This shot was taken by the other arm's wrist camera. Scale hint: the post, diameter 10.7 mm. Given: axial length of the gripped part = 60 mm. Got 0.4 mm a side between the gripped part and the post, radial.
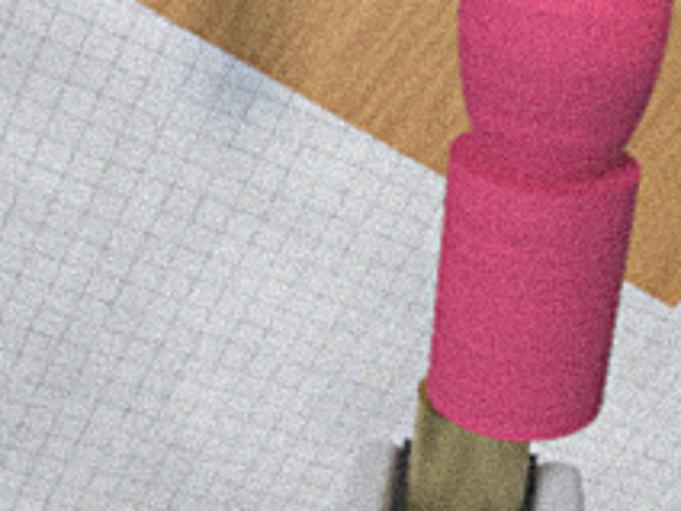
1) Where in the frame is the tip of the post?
(477, 394)

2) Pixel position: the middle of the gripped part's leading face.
(515, 393)

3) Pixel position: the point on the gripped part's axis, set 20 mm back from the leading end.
(542, 184)

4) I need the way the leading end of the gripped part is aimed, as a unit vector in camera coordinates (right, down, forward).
[-0.13, 0.90, 0.41]

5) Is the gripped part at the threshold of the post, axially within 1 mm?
Yes

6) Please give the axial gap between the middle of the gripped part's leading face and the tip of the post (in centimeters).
0.06

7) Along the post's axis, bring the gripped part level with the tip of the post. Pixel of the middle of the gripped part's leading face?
(514, 399)

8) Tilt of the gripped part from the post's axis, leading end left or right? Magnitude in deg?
1° right

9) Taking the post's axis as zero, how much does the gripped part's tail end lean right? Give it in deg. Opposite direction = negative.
-1

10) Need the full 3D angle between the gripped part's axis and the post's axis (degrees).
1
